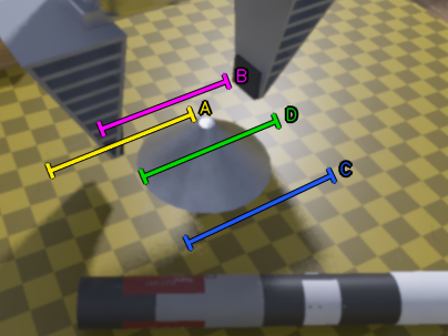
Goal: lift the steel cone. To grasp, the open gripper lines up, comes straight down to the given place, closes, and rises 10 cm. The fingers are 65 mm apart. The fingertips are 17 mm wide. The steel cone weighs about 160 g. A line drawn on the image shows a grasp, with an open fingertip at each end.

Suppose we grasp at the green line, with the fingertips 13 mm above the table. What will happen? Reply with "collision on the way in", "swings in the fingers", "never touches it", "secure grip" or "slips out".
slips out
